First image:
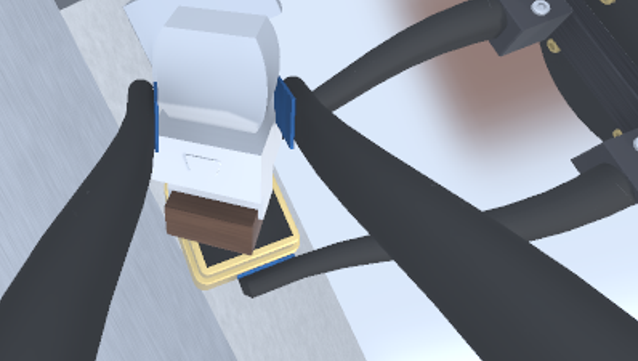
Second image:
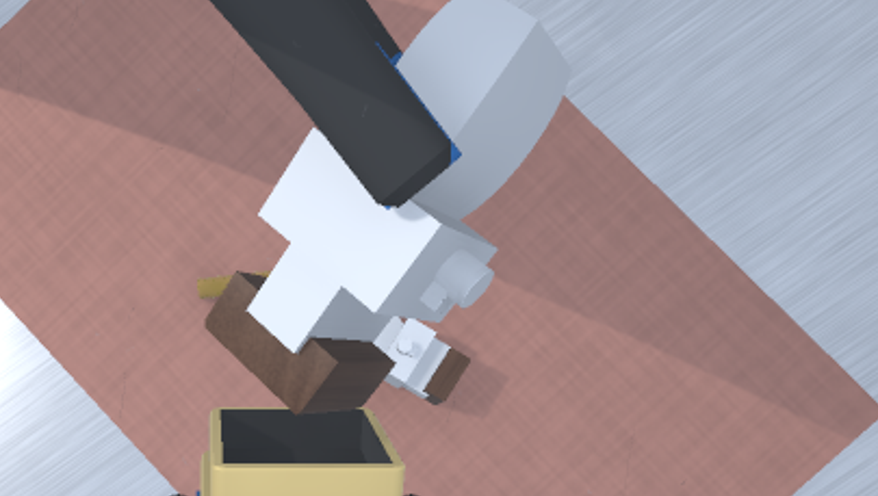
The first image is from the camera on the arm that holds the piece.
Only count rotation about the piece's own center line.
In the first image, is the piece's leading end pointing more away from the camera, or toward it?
Away

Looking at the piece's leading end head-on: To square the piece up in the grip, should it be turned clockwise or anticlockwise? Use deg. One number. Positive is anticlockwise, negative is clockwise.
-23

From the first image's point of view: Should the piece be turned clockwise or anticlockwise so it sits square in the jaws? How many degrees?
23 deg anticlockwise

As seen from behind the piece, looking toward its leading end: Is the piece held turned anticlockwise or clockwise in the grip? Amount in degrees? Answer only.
23 deg clockwise

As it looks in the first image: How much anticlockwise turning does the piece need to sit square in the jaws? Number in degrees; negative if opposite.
23
